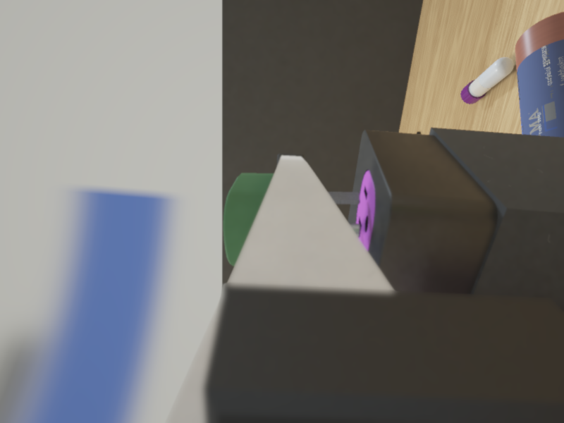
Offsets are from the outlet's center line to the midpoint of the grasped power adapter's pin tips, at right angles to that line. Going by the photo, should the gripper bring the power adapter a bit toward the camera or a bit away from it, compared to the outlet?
A bit away from the camera, 4.4 mm.
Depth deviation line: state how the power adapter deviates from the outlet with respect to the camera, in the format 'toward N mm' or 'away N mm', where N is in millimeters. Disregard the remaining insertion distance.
toward 4.4 mm
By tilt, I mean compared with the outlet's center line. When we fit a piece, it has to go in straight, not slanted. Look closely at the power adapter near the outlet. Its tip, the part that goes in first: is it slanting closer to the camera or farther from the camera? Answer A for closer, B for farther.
A
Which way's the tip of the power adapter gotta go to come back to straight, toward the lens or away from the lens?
Away
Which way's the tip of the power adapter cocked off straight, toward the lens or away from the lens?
Toward
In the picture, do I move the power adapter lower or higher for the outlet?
Move it higher in the picture.
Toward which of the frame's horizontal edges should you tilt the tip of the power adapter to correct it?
Toward the bottom edge
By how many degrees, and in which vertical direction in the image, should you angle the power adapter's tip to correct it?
3.1° down
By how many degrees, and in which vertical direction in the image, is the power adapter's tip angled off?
3.1° up
